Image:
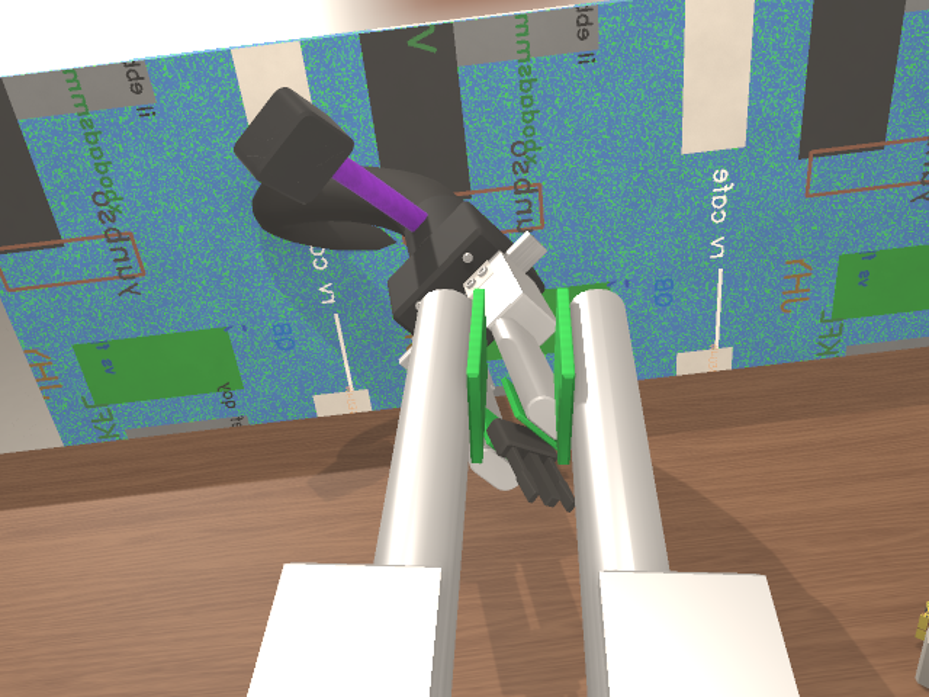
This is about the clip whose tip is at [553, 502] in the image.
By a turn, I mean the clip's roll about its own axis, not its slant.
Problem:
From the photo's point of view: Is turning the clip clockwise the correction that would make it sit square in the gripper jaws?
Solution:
Yes

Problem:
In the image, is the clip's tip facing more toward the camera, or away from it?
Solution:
Toward

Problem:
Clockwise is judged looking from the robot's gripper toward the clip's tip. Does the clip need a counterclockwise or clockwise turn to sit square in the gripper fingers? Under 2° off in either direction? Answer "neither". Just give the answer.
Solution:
Counterclockwise

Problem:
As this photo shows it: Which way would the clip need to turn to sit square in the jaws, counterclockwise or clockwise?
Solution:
Clockwise

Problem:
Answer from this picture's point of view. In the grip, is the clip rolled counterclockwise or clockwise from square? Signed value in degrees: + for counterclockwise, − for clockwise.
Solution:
+15
